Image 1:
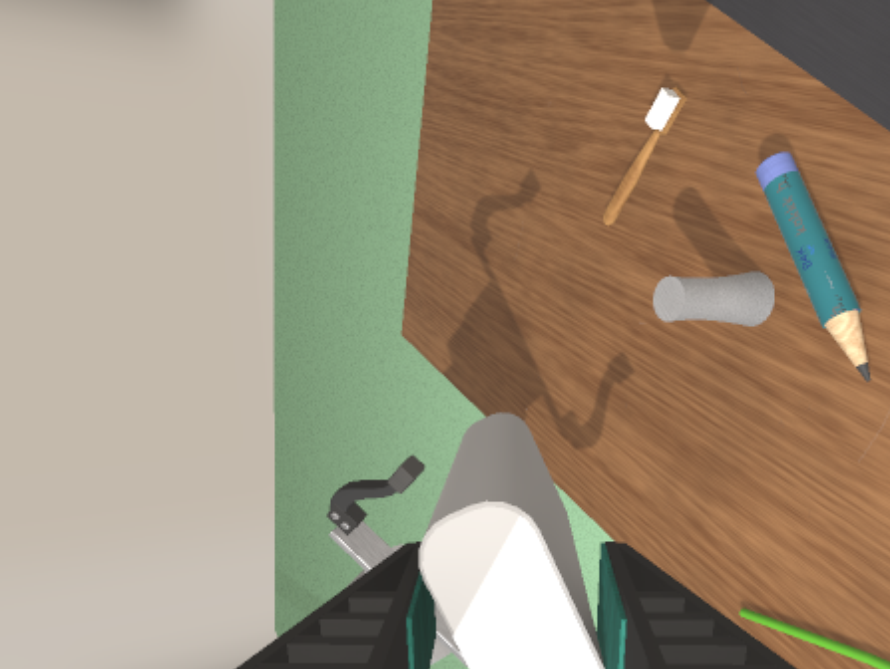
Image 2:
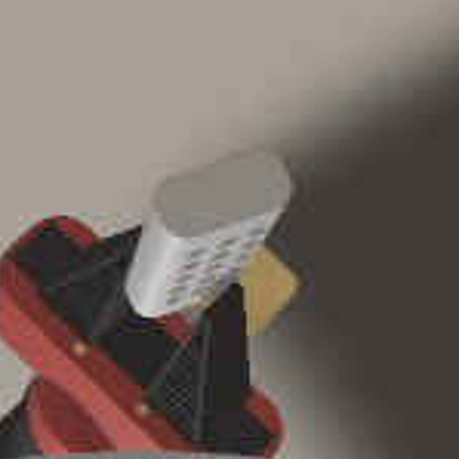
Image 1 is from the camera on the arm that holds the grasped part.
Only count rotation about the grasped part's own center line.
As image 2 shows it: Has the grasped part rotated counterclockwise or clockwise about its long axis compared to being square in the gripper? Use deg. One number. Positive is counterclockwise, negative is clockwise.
-24
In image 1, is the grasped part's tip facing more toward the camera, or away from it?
Away
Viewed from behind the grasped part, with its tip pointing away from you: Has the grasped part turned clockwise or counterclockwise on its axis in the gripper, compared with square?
Counterclockwise
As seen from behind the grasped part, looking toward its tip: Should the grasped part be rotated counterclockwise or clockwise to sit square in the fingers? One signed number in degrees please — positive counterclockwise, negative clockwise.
-24
